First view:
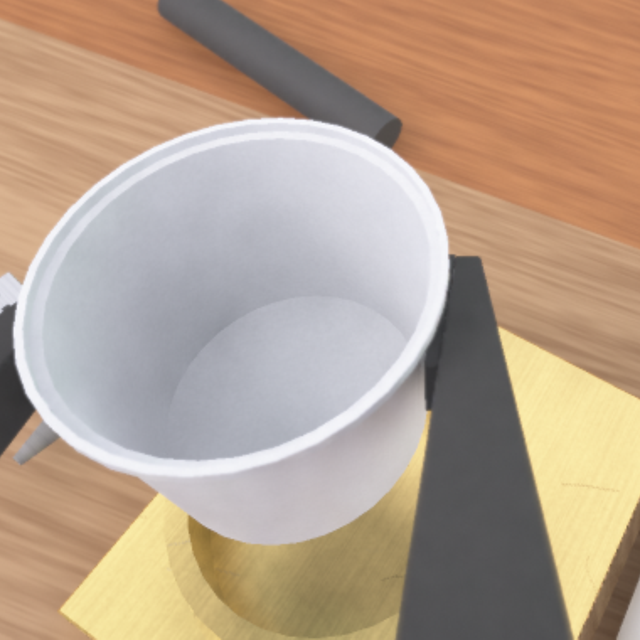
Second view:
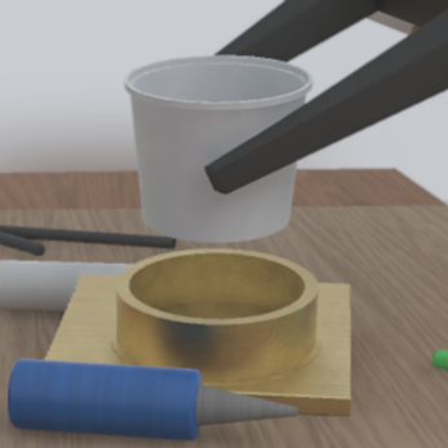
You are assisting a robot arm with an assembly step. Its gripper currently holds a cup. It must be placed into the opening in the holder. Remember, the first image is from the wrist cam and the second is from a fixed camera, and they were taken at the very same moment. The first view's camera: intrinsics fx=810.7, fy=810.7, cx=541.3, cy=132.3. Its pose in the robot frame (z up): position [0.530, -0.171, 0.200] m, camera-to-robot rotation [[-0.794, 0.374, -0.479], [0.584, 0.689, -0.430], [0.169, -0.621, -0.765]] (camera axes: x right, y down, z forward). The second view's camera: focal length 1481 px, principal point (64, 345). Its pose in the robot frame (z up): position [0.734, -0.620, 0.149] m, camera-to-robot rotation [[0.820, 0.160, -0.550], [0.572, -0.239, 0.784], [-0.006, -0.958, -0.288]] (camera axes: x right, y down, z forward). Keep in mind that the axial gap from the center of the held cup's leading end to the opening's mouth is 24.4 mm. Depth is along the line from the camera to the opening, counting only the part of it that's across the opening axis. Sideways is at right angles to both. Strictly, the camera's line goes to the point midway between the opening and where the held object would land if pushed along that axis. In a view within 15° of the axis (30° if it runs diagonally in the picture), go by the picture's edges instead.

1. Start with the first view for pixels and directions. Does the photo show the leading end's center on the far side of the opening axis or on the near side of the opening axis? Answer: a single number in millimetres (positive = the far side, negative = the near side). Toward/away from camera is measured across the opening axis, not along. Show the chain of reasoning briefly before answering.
The first view: leading end at (298, 406), opening at (338, 472)
The second view: leading end at (215, 216), opening at (216, 284)
Let g be the gap along the axis, d the offset away from the first view's camera, and s the offset to the right in the first view
s ≈ -2.5 mm
In the first view it looks 13.1 mm out along the axis: 0.38 g + 0.92 d + 0.02 s = 13.1
In the second view it looks 20.8 mm out along the axis: 0.93 g - 0.3 d + 0.22 s = 20.8
Solving: g = 24.3 mm, d = 4.2 mm
Final answer: 4.2

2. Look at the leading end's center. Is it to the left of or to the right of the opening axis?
left
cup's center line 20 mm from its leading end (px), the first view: (276, 351)
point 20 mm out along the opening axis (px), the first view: (323, 430)
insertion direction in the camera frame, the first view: [-0.05, 0.68, 0.73]
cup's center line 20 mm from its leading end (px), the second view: (216, 154)
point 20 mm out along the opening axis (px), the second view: (217, 225)
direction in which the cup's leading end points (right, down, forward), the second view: [0.03, 0.91, 0.42]
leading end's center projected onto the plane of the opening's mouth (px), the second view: (214, 289)
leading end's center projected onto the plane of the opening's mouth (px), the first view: (319, 459)

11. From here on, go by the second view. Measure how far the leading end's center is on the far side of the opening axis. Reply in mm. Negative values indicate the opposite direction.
-4.8

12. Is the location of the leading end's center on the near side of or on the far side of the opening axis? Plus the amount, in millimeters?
near side, 4.8 mm
